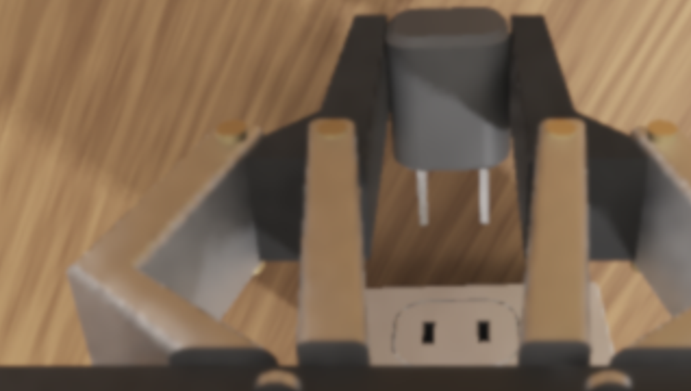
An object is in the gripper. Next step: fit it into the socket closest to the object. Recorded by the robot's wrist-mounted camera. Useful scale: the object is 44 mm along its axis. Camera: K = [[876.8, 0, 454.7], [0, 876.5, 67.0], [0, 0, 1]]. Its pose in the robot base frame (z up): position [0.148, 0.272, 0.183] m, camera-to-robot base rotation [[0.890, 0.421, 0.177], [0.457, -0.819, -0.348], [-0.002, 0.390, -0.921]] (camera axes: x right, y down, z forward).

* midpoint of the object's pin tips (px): (454, 216)
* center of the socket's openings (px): (456, 331)
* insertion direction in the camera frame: [0.03, 0.92, 0.39]
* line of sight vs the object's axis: 57 degrees
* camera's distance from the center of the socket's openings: 21.1 cm
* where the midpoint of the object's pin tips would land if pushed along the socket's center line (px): (459, 340)
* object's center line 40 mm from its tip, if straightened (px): (447, 41)

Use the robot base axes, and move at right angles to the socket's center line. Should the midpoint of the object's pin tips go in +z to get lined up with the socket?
no

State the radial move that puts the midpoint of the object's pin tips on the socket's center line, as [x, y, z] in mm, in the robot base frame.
[-0.6, -0.4, -3.1]

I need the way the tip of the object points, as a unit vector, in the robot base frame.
[0.49, -0.87, 0.00]

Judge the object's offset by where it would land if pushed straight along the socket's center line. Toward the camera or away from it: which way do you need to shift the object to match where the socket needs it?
Away

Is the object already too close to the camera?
Yes

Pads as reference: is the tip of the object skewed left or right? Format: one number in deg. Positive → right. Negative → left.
2

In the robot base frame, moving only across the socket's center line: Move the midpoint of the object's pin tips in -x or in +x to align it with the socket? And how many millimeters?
-x, 0.6 mm
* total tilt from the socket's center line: 0 degrees
